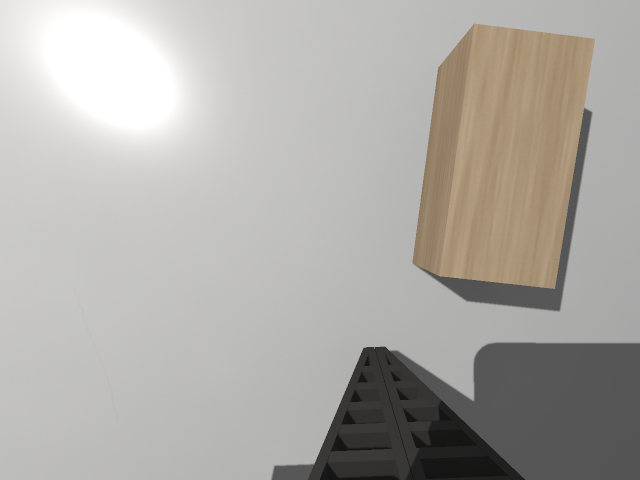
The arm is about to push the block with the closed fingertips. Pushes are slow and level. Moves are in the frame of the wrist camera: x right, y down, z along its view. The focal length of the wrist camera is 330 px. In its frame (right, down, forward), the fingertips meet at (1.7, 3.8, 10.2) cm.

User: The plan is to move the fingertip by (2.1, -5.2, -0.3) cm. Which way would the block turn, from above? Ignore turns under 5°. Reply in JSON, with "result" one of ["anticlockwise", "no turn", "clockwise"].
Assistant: {"result": "clockwise"}

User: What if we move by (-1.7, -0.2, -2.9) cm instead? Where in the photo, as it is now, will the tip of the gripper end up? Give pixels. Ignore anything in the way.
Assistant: (318, 402)

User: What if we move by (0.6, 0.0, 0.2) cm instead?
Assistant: (391, 360)

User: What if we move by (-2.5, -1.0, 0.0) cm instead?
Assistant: (292, 331)

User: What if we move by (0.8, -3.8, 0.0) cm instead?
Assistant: (399, 241)
